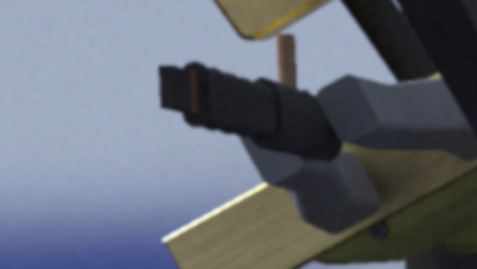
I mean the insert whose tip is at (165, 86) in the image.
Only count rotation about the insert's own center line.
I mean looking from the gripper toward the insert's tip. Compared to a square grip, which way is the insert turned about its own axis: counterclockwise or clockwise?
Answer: Counterclockwise
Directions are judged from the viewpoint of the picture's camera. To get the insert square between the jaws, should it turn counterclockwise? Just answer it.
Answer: Yes
